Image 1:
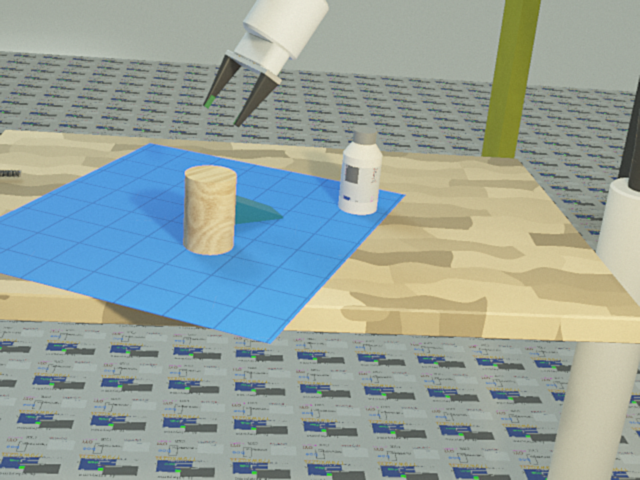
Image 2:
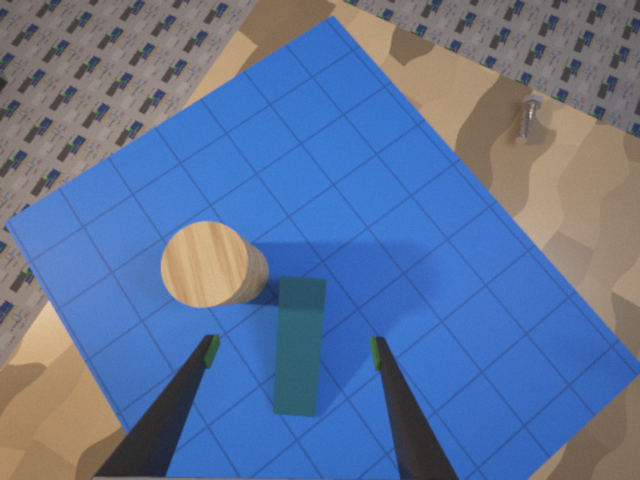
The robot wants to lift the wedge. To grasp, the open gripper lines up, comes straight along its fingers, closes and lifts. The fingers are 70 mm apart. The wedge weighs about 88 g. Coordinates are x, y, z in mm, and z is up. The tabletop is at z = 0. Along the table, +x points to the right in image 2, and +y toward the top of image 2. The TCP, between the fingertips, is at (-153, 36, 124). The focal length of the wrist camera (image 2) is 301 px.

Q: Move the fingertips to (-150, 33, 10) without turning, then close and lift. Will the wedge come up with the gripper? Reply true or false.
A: true

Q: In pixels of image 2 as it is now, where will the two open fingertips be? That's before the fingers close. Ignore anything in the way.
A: (266, 321) and (350, 322)

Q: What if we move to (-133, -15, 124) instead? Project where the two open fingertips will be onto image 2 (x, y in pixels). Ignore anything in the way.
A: (259, 459) and (419, 461)

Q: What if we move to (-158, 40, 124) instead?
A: (209, 329) and (358, 331)
